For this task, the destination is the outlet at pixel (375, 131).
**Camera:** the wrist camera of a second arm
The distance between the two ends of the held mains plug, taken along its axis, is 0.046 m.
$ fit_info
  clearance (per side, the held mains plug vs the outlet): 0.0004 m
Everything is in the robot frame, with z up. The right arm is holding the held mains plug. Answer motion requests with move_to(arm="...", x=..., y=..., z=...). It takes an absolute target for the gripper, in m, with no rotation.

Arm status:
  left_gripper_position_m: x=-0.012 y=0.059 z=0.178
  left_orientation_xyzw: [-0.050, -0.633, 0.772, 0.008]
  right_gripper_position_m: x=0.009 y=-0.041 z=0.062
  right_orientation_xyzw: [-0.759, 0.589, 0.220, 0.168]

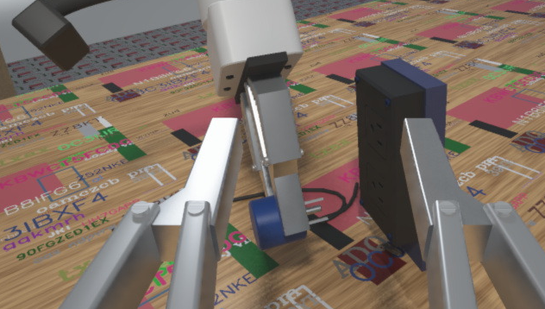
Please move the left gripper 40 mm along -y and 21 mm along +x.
move_to(arm="left", x=0.009, y=0.019, z=0.178)
